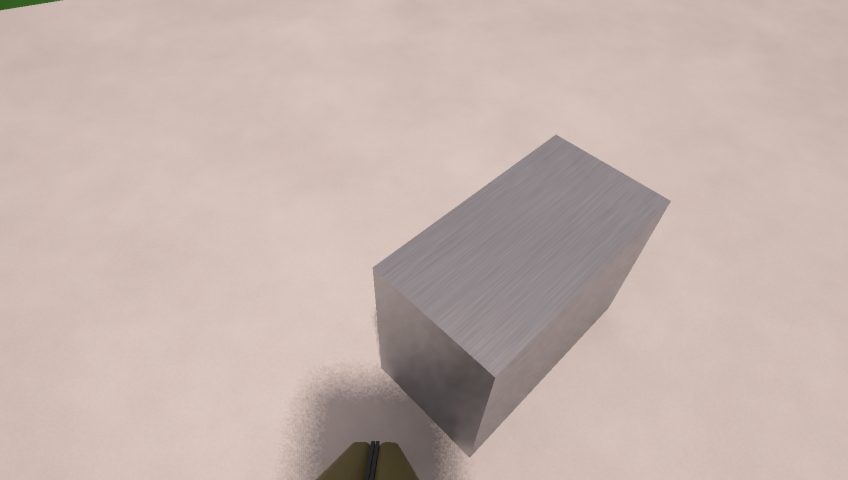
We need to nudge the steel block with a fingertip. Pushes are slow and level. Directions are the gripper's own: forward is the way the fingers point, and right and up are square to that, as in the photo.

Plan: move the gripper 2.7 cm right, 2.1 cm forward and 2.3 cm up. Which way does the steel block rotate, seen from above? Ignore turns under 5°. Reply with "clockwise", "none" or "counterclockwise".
none
